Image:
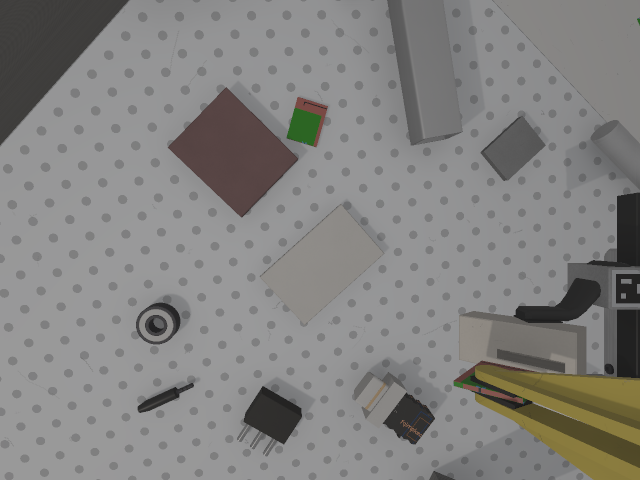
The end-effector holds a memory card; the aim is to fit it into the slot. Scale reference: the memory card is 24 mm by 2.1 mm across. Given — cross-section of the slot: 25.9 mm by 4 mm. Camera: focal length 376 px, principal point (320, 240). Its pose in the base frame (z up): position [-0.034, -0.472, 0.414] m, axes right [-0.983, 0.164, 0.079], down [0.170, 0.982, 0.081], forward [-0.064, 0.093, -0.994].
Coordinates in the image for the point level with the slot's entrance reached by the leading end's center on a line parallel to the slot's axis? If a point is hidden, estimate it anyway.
(514, 366)
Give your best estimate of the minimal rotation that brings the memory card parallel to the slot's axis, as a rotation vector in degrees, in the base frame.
[1, 5, 0]
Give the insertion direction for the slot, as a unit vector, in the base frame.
[-0.76, 0.18, -0.63]
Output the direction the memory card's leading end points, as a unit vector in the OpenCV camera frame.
[0.66, 0.00, 0.75]
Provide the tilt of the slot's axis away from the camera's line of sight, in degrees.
23°
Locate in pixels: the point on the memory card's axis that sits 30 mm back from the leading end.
(488, 390)
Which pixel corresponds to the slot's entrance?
(528, 360)
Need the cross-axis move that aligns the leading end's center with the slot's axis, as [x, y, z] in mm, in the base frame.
[-4.2, -3.6, 4.0]
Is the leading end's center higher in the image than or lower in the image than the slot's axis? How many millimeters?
Lower, 3.9 mm
